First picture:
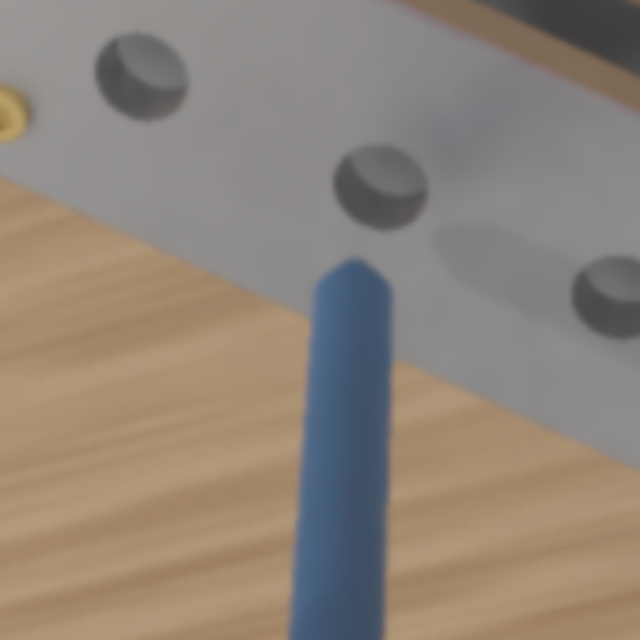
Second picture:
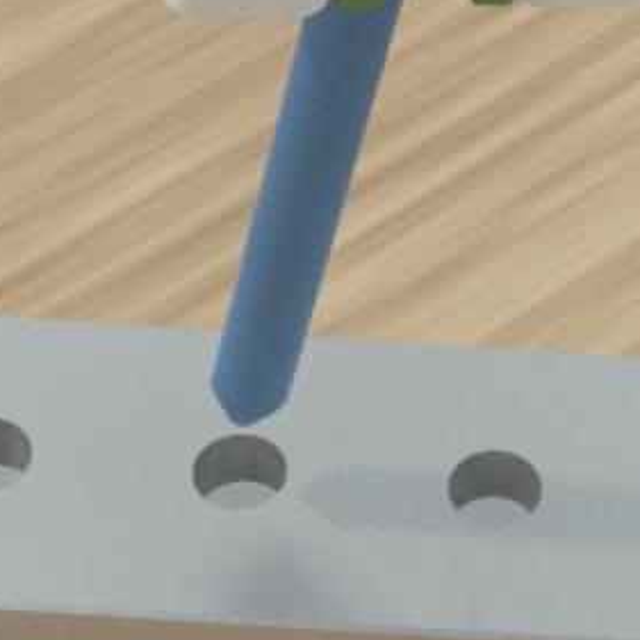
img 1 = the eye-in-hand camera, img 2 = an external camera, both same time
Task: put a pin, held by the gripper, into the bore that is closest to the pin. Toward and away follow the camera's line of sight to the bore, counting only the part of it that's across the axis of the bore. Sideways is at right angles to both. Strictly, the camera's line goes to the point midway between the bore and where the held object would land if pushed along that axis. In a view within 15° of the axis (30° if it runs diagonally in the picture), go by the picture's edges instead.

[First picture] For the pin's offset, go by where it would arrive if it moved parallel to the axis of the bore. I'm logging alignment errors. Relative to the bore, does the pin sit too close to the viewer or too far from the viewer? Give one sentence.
It sits too far from the viewer.
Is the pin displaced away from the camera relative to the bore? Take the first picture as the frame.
Yes
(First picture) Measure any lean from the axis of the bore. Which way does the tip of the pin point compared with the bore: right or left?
Left
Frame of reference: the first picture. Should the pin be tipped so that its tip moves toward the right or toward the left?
Its tip should move toward the right.
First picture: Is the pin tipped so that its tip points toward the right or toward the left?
Its tip points toward the left.
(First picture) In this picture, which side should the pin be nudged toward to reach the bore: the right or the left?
It should be nudged toward the left.
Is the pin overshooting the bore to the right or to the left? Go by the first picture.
right
